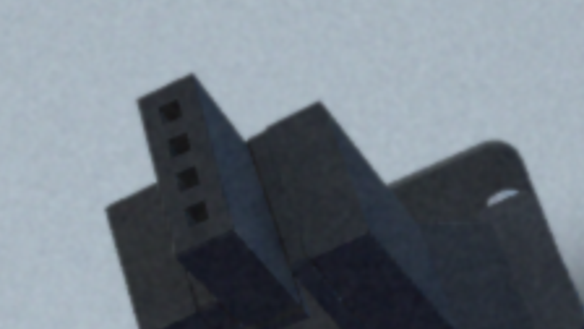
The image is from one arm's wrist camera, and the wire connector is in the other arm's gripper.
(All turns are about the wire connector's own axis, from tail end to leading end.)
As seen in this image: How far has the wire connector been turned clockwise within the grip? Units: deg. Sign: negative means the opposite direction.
3
